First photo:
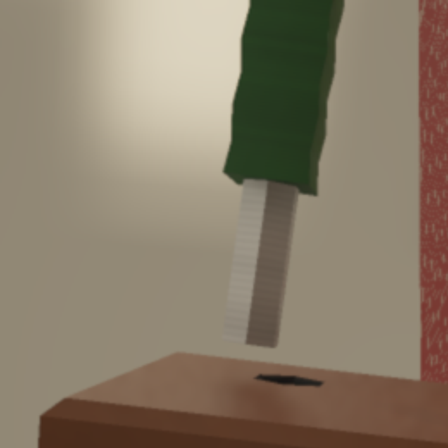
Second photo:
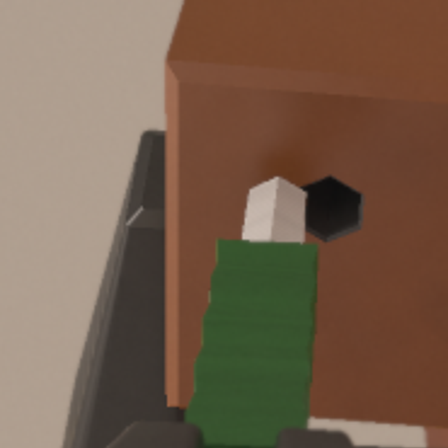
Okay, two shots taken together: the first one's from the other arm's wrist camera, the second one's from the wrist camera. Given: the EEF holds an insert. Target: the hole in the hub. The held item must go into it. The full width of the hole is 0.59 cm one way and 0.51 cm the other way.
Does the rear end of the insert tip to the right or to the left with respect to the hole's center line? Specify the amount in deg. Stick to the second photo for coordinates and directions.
Right, 1°
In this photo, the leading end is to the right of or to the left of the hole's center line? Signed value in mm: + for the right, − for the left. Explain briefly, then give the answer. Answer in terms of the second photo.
Leading end at (277, 204), hole at (328, 209)
Gap along the axis ≈ 2.5 mm
Pushed straight in, it lands at (280, 187)
Its miss has a component of 50.5 px to the left
Scale that way ≈ 12.32 px/mm
Offset = 50.5 / 12.32 = 4.1 mm
Answer: -4.1
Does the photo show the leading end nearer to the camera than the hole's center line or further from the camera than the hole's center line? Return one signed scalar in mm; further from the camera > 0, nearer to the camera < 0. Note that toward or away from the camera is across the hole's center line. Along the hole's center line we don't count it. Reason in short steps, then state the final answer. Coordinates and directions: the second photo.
The second photo: leading end at (277, 204), hole at (328, 209)
The first photo: leading end at (249, 344), hole at (289, 380)
Let g be the gap along the axis, d the offset away from the second photo's camera, and s the offset to the right in the second photo
s ≈ -4.1 mm
In the second photo it looks 0.1 mm out along the axis: 0.54 g + 0.84 d + 0.02 s = 0.1
In the first photo it looks 2.8 mm out along the axis: 0.99 g - 0.13 d - 0.03 s = 2.8
Solving: g = 2.5 mm, d = -1.4 mm
Answer: -1.4
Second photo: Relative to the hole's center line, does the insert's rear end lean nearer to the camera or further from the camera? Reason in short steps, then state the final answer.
If it were straight, the insert would be seen about 33° from end-on
It's seen about 27° from end-on
Its rear end leans 33 - 27 = 6° nearer to the camera, so its leading end points further from the camera
Answer: Nearer
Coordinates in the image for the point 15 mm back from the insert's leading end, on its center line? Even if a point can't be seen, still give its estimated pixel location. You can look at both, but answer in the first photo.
(273, 171)
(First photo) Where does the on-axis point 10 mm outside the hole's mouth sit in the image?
(301, 263)
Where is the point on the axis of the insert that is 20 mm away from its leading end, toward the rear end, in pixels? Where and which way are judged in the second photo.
(261, 334)
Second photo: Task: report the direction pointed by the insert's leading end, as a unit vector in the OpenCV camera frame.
[0.02, -0.50, 0.87]
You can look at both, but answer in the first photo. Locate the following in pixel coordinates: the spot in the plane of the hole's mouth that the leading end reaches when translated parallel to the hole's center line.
(247, 372)
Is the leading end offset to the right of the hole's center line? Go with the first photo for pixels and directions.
No
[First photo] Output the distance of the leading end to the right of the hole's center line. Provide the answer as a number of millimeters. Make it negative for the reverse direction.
-3.7
